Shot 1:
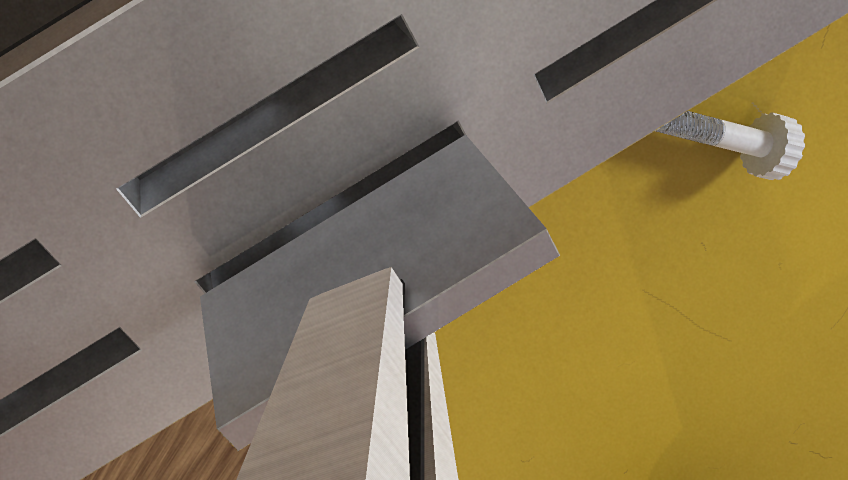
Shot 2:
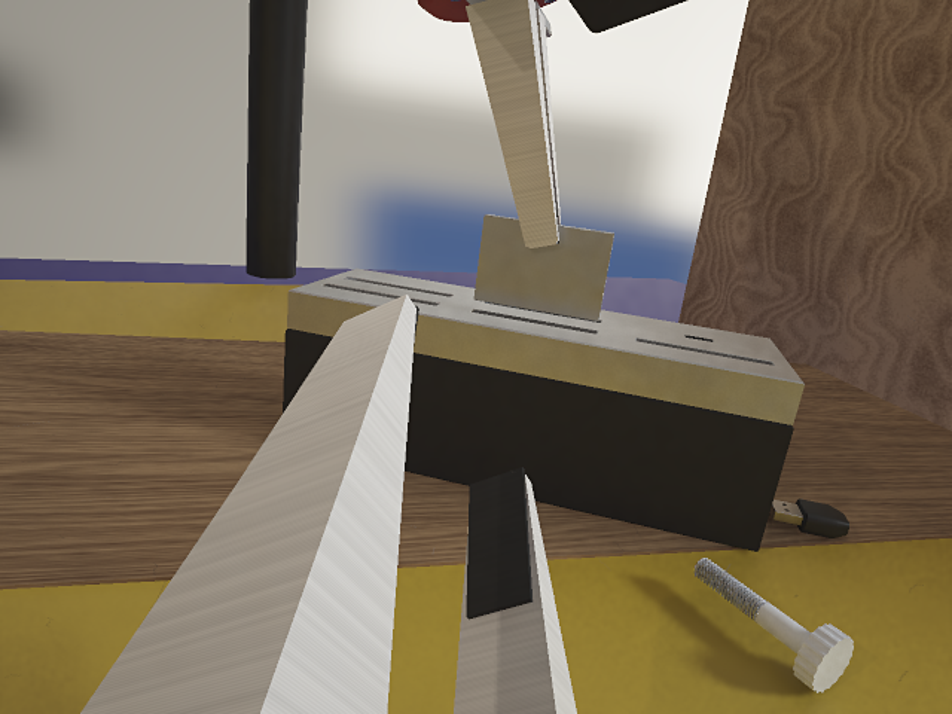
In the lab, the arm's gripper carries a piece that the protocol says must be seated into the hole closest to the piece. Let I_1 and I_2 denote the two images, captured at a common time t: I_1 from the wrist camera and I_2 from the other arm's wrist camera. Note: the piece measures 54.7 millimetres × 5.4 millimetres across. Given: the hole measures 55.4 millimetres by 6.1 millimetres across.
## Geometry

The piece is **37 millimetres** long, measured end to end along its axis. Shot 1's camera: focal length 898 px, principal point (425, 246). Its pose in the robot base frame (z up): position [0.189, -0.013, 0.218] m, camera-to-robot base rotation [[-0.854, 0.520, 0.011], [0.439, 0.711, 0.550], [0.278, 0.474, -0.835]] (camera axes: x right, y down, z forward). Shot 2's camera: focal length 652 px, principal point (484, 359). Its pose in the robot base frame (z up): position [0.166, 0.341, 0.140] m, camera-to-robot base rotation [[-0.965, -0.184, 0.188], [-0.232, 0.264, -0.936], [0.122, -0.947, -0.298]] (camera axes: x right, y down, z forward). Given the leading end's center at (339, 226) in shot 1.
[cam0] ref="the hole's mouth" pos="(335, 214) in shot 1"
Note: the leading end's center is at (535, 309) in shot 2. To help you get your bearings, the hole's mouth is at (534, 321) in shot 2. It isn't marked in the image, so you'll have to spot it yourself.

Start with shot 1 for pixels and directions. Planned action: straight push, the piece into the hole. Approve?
Yes. It's lined up and straight, so guide it straight in.
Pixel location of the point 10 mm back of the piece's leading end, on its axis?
(351, 253)
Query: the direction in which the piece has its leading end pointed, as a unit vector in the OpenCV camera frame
[-0.28, -0.47, 0.84]
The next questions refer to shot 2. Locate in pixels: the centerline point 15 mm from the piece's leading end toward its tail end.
(541, 275)
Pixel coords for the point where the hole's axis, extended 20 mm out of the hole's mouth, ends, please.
(540, 276)
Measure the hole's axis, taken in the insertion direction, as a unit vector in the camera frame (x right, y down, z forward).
[-0.12, 0.95, 0.30]
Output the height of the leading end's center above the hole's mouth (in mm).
5
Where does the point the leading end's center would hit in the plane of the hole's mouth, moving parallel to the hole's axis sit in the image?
(534, 321)
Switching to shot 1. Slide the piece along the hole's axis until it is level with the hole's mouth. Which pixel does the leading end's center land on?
(334, 213)
